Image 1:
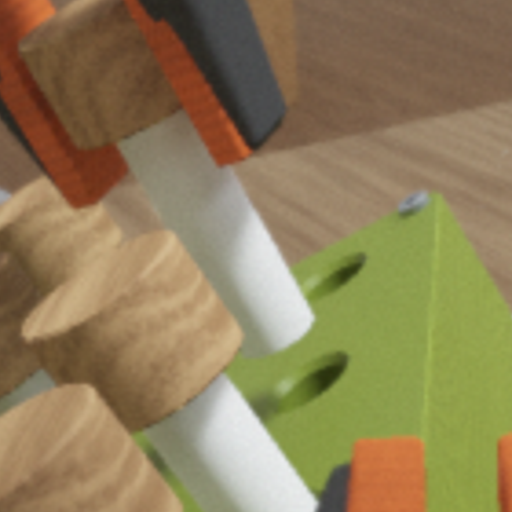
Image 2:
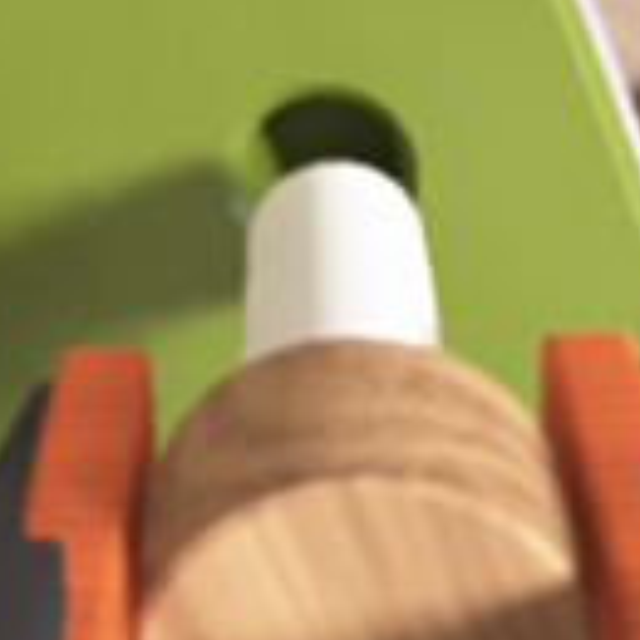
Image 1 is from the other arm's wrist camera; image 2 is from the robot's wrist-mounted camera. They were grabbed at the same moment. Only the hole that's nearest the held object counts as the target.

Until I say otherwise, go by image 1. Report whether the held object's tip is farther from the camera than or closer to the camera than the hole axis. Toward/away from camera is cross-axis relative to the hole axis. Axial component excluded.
closer

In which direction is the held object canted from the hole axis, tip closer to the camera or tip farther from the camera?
farther

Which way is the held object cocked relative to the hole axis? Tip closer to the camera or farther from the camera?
farther
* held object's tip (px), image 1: [276, 334]
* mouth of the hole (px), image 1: [307, 382]
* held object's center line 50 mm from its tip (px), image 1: [118, 57]
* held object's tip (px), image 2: [333, 244]
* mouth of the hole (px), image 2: [320, 176]
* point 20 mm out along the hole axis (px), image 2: [297, 268]
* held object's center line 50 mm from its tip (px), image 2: [359, 599]
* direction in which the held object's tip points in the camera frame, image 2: [0.02, -0.40, 0.91]
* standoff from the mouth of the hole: 11 mm
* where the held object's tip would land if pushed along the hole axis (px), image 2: [344, 195]
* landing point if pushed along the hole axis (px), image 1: [311, 386]
